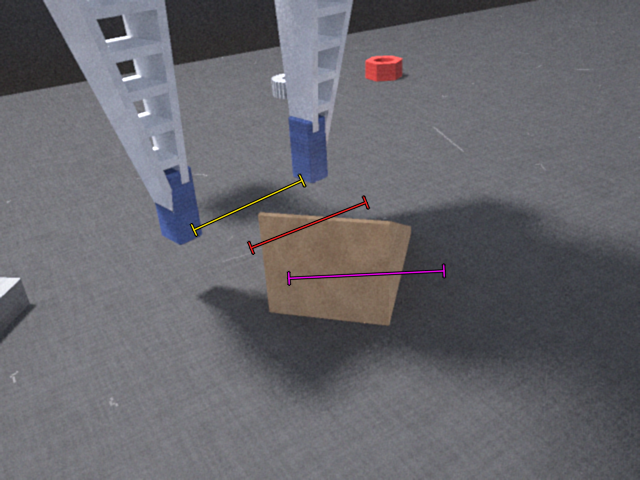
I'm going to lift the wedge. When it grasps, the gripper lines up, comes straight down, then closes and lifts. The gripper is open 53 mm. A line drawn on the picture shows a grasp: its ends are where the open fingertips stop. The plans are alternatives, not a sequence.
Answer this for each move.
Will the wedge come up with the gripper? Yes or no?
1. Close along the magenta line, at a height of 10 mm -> No
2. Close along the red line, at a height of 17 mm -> No
